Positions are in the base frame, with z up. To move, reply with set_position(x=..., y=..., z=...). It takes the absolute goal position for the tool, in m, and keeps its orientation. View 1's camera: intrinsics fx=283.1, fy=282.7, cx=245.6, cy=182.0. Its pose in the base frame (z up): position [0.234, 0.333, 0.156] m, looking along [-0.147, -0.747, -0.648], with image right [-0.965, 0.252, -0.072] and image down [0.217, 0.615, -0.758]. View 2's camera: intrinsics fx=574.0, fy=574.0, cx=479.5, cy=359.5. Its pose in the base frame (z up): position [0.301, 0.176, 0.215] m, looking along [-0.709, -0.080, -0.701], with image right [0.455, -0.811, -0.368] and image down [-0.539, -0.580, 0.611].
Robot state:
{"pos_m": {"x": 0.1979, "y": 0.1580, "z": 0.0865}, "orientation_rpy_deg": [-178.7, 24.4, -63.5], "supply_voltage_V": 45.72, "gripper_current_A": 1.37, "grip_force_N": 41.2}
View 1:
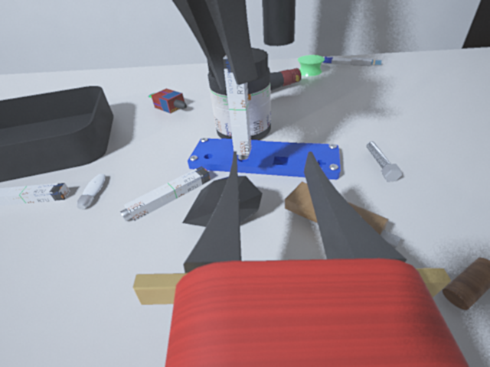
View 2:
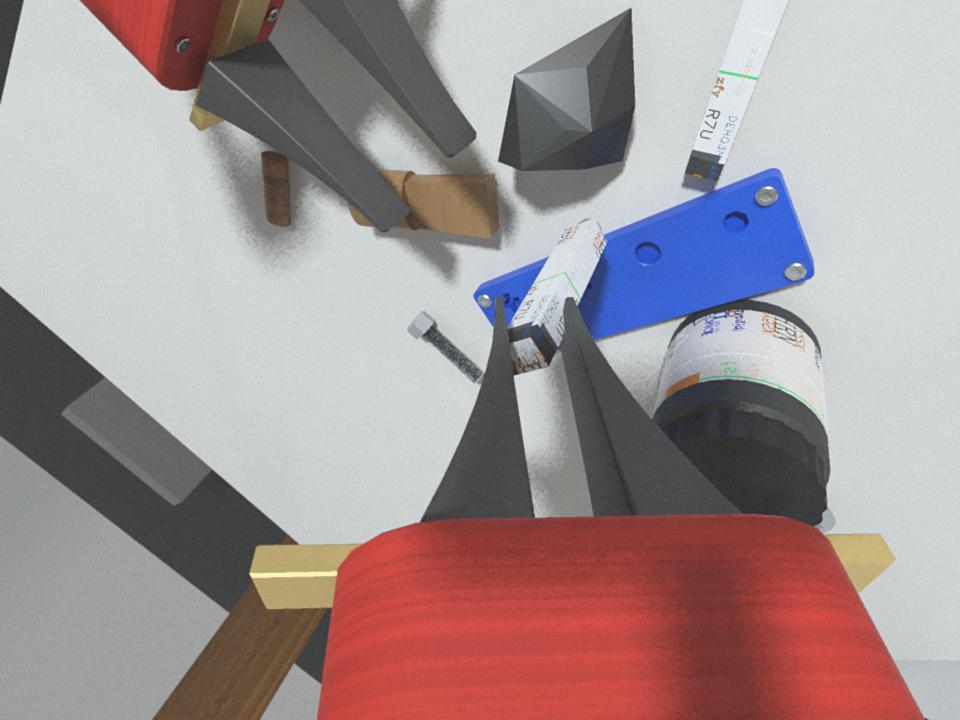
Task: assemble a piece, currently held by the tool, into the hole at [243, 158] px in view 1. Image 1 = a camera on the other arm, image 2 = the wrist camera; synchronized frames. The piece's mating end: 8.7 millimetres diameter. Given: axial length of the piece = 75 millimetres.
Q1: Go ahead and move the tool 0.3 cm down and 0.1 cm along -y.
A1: set_position(x=0.1979, y=0.1570, z=0.0835)

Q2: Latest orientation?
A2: [-178.7, 24.4, -63.5]
